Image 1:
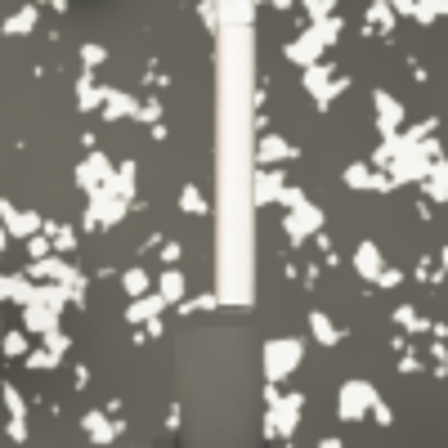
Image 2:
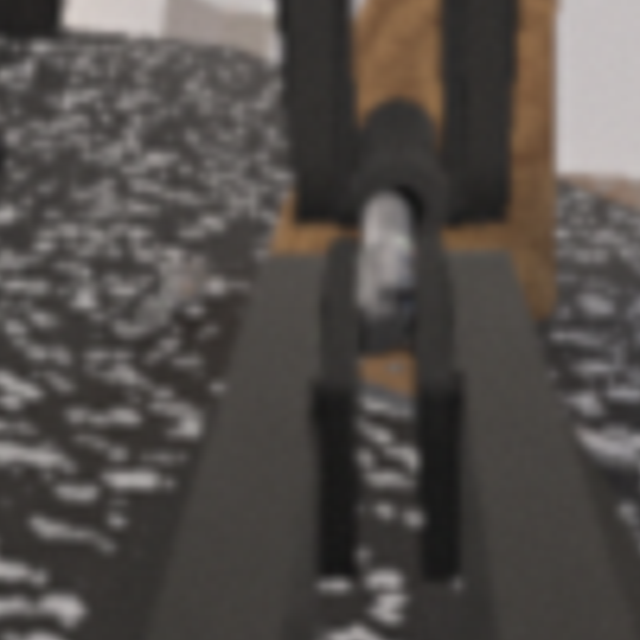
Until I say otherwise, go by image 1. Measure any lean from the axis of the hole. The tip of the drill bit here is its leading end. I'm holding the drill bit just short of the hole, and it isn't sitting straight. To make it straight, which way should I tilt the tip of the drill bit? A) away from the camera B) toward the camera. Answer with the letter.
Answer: B
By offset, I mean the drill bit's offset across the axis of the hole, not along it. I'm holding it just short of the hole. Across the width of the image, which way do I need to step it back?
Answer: To the left.
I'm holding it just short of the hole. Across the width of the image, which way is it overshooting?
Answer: To the right.
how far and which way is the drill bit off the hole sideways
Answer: 1 mm right
